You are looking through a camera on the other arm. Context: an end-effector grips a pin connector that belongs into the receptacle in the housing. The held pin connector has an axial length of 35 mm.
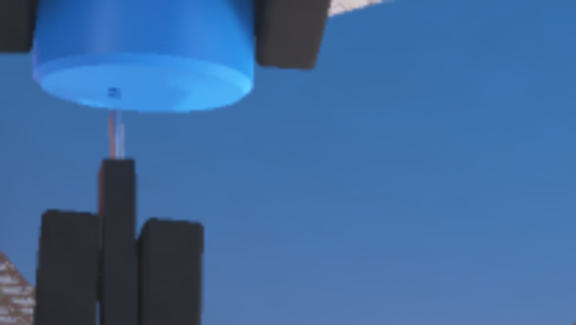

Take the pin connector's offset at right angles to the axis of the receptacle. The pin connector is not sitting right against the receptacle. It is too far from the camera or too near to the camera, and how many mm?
Too far from the camera, by 4 mm.
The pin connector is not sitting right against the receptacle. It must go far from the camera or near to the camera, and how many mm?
Near to the camera, by 4 mm.
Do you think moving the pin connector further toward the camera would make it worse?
No
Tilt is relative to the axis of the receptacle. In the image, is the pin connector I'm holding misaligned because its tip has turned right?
No
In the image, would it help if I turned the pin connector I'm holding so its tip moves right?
Yes
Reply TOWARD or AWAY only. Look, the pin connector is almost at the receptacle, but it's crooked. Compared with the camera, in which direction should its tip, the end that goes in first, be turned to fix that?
TOWARD
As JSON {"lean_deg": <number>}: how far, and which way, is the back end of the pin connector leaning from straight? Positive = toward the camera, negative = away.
{"lean_deg": 8}
